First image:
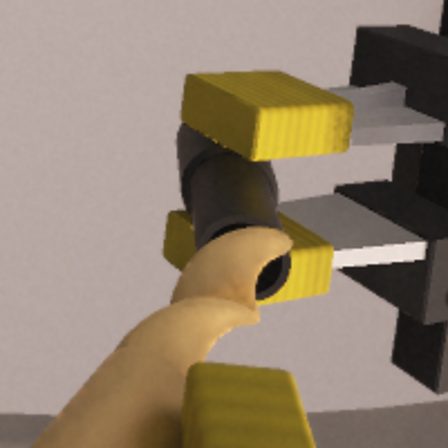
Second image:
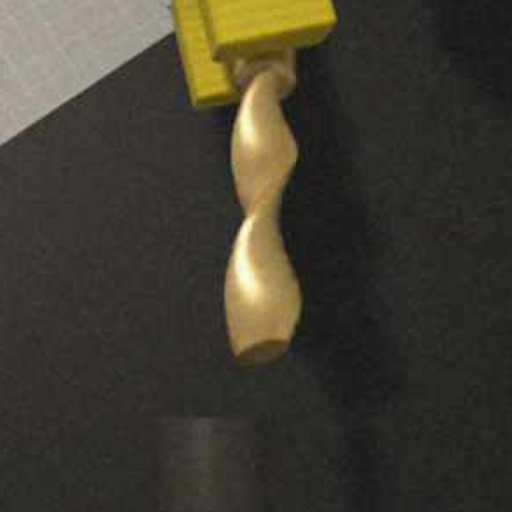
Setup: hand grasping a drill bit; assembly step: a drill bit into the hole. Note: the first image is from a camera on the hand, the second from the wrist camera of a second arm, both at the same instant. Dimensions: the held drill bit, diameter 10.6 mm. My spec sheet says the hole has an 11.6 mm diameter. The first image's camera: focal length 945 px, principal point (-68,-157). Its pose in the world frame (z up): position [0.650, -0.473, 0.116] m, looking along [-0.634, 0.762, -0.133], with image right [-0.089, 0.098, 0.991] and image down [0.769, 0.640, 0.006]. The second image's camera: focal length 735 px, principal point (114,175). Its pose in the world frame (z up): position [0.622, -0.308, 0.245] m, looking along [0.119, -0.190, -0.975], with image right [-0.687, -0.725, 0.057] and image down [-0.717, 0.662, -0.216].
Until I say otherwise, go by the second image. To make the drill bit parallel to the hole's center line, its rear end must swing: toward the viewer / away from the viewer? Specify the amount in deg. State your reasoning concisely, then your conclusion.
If it were straight, the drill bit would be seen about 94° from end-on
It's seen about 114° from end-on
Its rear end leans 114 - 94 = 20° away from the viewer, so its leading end points toward the viewer
=> 20 degrees toward
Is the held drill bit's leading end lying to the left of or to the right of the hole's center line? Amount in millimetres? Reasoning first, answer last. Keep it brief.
Leading end at (261,352), hole at (210,417)
Gap along the axis ≈ 8.5 mm
Pushed straight in, it lands at (263,419)
Its miss has a component of 52.9 px to the right
Scale that way ≈ 7.76 px/mm
Offset = 52.9 / 7.76 = 6.8 mm
=> 6.8 mm right
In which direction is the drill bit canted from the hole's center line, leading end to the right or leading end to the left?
Left
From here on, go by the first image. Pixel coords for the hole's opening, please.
(243,259)
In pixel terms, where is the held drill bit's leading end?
(256,244)
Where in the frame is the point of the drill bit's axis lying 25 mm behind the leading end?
(211,308)
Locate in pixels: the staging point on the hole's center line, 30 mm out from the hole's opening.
(268,380)
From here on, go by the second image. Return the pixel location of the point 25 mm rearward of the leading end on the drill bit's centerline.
(263,200)
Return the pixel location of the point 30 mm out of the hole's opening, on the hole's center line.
(210,197)
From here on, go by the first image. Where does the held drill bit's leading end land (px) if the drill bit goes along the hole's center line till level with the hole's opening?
(249,217)
